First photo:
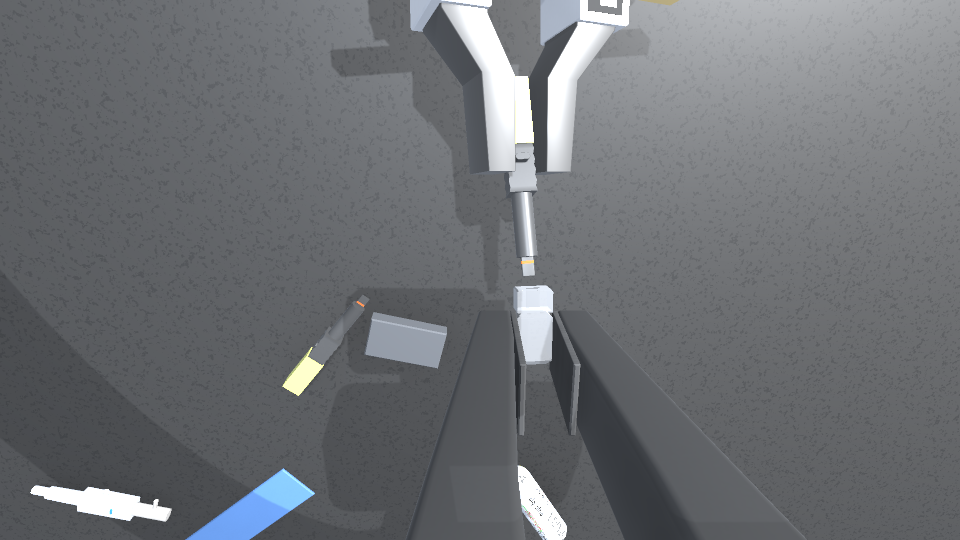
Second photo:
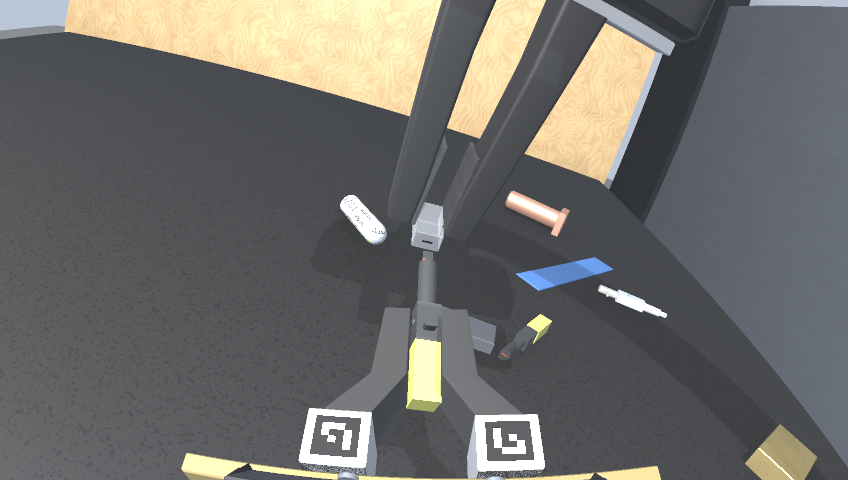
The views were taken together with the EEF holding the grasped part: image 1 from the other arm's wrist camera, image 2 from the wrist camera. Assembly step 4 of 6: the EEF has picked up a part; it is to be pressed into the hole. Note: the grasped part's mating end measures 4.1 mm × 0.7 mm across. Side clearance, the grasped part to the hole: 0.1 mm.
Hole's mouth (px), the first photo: (532, 288)
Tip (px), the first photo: (528, 275)
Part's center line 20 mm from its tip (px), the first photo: (523, 212)
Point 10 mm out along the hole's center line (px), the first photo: (533, 256)
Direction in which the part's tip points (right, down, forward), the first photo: [0.08, 0.99, -0.06]
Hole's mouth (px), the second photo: (427, 242)
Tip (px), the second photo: (428, 251)
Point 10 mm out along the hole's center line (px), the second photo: (427, 258)
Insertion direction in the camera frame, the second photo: [0.02, -0.57, 0.82]
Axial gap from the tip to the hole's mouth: 3.5 mm
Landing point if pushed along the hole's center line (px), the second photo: (428, 246)
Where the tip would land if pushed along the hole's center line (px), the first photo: (528, 286)

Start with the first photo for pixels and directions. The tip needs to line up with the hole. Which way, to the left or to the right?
Right

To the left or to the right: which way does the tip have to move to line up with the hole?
Right

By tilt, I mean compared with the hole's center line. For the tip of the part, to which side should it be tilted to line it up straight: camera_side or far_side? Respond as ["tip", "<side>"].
["tip", "far_side"]

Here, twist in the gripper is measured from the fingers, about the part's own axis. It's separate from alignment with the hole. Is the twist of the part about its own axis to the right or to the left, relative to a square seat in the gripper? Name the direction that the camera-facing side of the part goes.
Left

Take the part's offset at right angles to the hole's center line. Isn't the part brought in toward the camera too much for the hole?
No

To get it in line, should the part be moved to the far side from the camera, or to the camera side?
To the camera side, 1.7 mm.

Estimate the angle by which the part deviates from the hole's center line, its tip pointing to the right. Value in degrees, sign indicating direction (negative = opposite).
5.5

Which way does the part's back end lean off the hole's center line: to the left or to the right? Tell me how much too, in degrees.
5.5° left

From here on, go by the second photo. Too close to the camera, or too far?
Too far.

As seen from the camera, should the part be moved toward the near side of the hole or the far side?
near
